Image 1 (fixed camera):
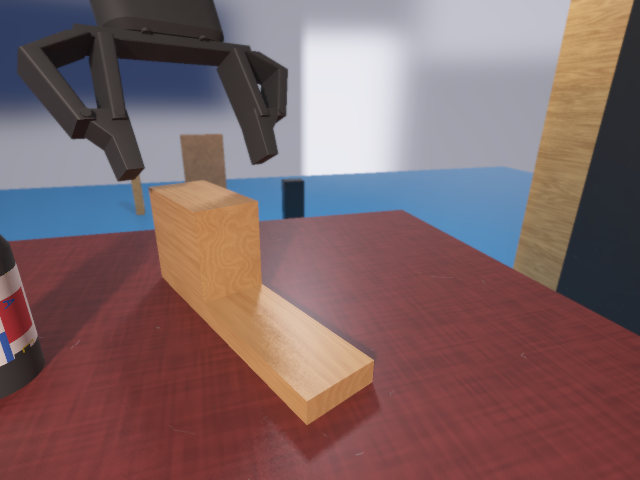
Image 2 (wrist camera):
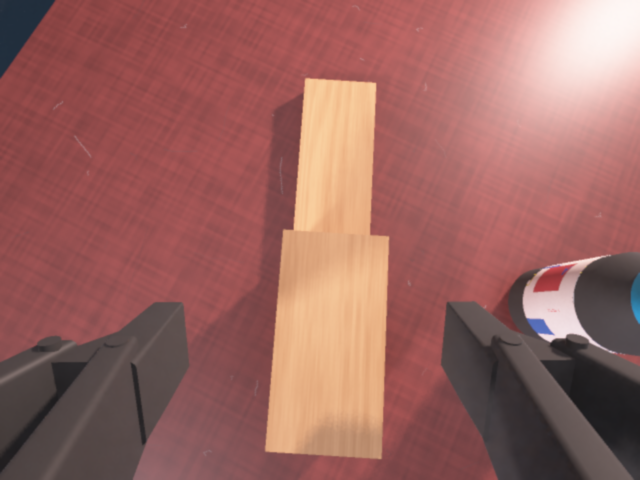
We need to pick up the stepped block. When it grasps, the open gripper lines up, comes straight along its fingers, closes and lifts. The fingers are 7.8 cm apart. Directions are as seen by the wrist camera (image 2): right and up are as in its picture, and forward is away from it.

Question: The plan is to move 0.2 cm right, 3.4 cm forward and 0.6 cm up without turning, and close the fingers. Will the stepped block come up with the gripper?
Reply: Yes.

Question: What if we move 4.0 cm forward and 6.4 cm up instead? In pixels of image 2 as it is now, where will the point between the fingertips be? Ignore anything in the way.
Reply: (316, 152)

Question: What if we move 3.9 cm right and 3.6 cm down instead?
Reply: (444, 452)

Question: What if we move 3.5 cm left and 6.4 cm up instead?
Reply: (201, 123)

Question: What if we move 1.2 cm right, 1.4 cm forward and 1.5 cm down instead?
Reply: (350, 368)

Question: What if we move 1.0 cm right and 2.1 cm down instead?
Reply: (348, 405)

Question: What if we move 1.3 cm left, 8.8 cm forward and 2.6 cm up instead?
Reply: (293, 245)

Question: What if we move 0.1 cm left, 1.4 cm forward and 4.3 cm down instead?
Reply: (313, 451)

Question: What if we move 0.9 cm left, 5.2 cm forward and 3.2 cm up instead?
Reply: (297, 232)
